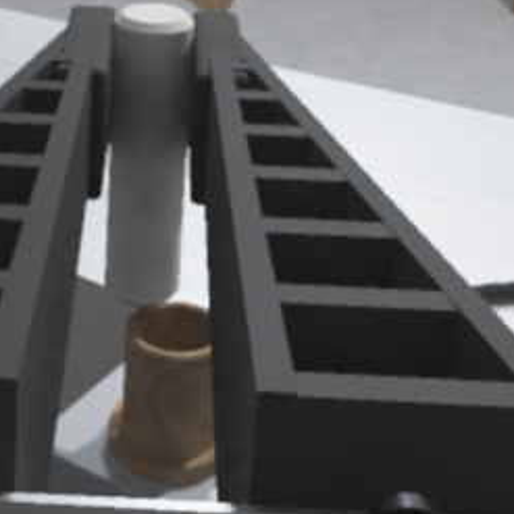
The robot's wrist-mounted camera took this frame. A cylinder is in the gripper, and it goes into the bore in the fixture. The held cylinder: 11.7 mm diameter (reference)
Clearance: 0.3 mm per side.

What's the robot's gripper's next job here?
Shift the cylinder 5.7 mm to the right and 4.8 mm nearer to the camera. Then slide it straight in.

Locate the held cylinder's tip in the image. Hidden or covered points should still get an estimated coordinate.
(141, 290)

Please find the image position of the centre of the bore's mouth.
(177, 327)

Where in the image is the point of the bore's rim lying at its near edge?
(176, 350)

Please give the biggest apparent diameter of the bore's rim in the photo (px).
82 px

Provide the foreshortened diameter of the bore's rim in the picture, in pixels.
46 px

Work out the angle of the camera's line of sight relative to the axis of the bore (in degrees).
58.1°

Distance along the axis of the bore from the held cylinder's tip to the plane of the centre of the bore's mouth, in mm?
2.8 mm

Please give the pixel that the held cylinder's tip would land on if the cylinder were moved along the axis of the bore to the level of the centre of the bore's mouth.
(140, 307)

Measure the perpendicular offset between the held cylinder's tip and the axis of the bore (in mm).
7.5 mm

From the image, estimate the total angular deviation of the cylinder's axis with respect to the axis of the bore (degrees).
0.0°
